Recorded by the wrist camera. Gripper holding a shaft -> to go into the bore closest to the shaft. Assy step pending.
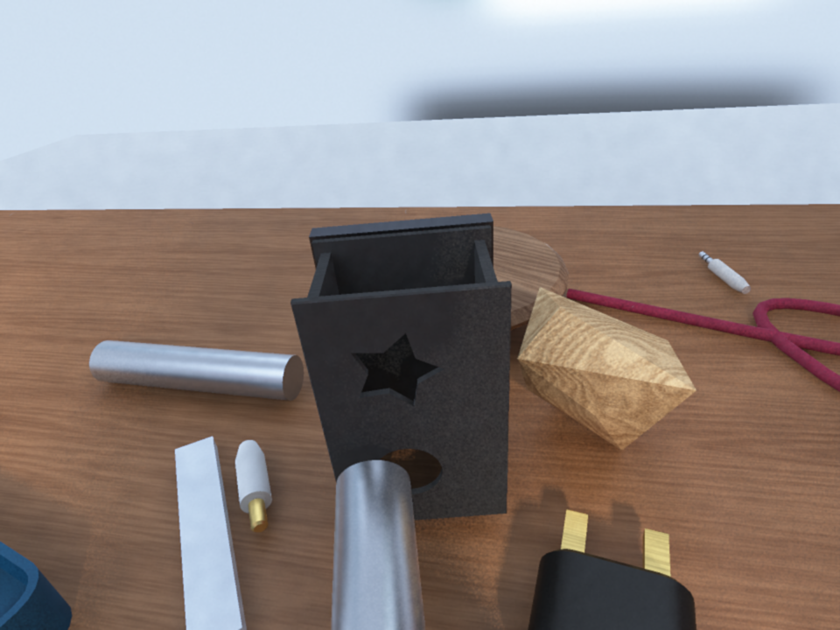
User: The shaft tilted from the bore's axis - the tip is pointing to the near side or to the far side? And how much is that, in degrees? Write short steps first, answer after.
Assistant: If it were straight, the shaft would be seen about 51° from end-on
It's seen about 54° from end-on
Its back end leans 54 - 51 = 3° to the far side, so its tip points to the near side
=> 3° to the near side
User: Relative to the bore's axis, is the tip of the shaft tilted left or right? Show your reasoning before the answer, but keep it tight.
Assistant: Tip at (373, 484)
30 mm back along its center line: (377, 597)
If it were straight, that would be at (366, 594)
The difference has a component of 10.7 px right
At about 4.49 px/mm, that's 10.7 / 4.49 = 2.4 mm
Its back end leans asin(2.4 / 30) = 5° that way, so its tip points left
=> Left
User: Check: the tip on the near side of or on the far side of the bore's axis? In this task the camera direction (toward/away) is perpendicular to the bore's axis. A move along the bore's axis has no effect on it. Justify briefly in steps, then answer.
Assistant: Tip at (373, 484), bore at (408, 472)
Gap along the axis ≈ 11.0 mm
Pushed straight in, it lands at (375, 453)
Its miss has a component of 18.9 px to the near side
Scale that way ≈ 2.32 px/mm
Offset = 18.9 / 2.32 = 8.1 mm
=> Near side
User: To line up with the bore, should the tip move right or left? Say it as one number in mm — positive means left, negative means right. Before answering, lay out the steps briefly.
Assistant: Tip at (373, 484), bore at (408, 472)
Gap along the axis ≈ 11.0 mm
Pushed straight in, it lands at (375, 453)
Its miss has a component of 33.6 px left
Scale that way ≈ 3.39 px/mm
Offset = 33.6 / 3.39 = 9.9 mm
=> -9.9
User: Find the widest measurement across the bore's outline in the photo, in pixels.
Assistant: 68
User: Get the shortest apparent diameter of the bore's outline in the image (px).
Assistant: 46
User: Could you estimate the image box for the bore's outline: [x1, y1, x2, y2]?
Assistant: [374, 448, 442, 494]
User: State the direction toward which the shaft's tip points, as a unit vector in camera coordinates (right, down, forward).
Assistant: [-0.10, -0.58, 0.81]
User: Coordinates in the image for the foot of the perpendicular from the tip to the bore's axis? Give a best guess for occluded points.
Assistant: (408, 503)
